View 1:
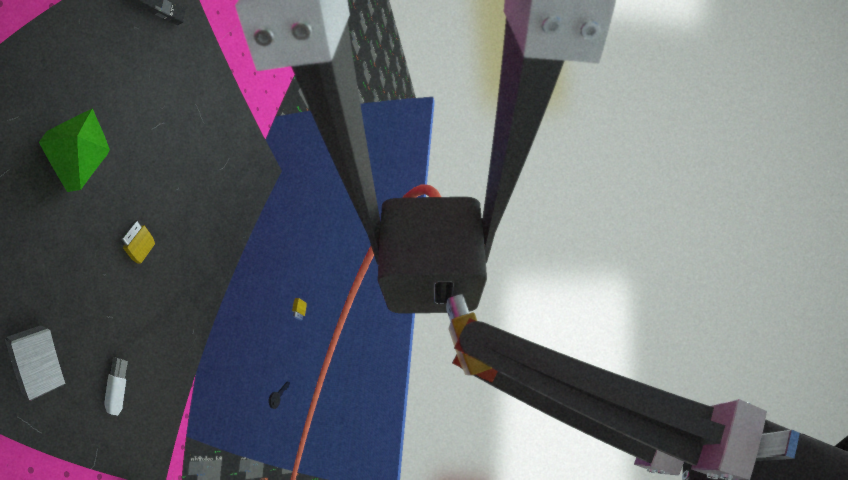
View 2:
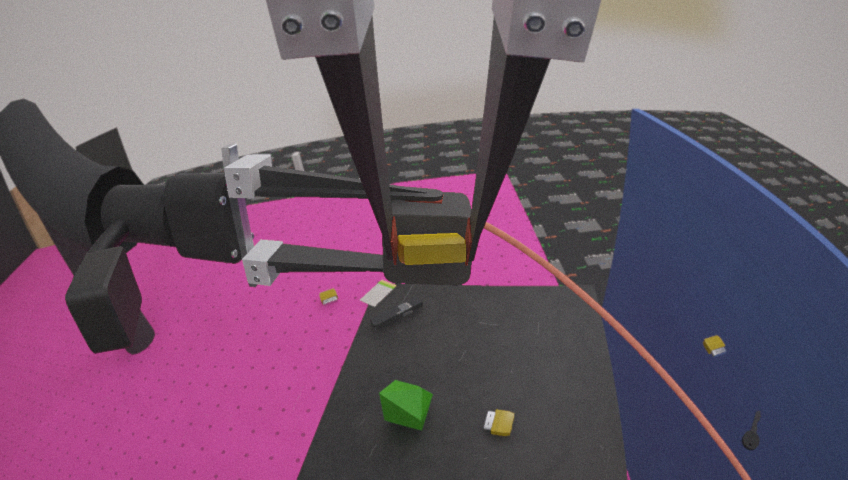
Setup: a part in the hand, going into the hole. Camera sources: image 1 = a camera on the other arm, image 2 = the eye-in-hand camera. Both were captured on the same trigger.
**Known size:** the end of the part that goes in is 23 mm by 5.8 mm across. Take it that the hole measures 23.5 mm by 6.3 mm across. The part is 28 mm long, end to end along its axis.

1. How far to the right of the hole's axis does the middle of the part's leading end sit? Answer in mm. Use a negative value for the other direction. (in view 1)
3.6
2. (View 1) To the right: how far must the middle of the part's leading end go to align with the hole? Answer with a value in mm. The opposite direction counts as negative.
-3.6
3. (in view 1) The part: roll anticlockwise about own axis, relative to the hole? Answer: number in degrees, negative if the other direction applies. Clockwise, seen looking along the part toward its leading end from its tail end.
1
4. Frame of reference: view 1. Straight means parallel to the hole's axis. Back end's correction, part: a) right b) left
b
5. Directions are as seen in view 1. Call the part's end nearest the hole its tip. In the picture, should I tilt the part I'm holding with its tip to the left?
No
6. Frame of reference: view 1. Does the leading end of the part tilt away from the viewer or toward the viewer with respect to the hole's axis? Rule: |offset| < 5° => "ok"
Toward
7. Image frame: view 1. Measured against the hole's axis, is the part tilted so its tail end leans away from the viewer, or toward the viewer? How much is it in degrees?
Away, 10°
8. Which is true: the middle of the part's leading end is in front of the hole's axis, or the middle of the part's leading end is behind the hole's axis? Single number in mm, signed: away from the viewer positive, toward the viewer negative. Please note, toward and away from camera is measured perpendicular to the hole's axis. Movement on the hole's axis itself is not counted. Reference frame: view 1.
2.6
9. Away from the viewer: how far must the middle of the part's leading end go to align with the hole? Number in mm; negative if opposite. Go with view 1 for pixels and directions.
-2.6
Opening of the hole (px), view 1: x=443, y=293
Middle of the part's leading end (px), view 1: x=453, y=301
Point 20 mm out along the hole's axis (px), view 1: x=444, y=345
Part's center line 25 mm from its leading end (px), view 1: x=474, y=364
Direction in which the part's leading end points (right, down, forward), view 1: [-0.30, -0.90, 0.33]
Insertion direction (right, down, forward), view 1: [-0.01, -0.88, 0.48]
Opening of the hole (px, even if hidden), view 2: x=420, y=244
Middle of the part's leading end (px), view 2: x=425, y=239
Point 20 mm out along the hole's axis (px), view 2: x=418, y=267
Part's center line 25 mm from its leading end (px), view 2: x=434, y=252
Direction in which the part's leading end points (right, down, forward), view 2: [-0.13, -0.20, 0.97]
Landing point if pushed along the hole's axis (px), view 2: x=425, y=237
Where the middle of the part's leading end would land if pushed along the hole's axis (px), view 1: x=453, y=295
